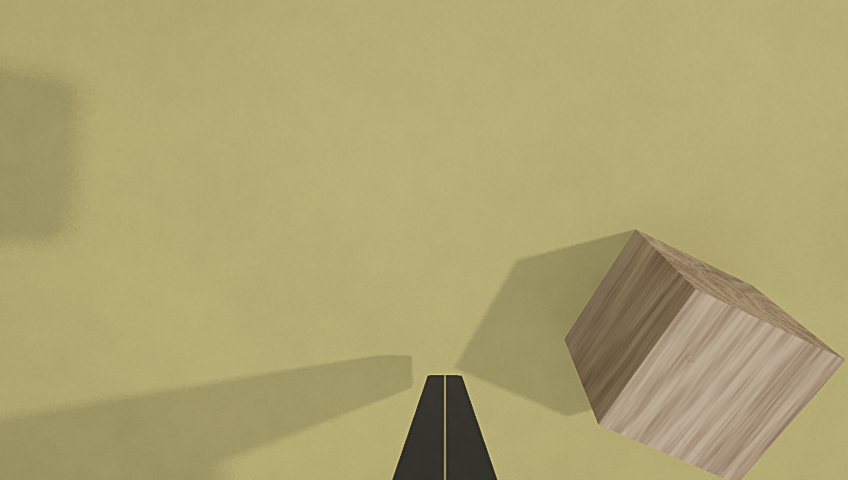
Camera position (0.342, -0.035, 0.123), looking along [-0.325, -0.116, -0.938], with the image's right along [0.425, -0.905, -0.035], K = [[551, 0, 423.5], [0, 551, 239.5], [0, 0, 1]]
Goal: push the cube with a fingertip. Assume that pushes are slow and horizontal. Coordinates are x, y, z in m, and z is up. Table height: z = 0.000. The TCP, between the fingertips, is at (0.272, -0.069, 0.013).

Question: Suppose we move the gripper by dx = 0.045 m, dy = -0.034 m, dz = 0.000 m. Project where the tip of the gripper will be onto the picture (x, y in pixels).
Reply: (676, 291)

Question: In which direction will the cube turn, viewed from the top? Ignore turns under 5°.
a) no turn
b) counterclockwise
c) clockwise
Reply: c
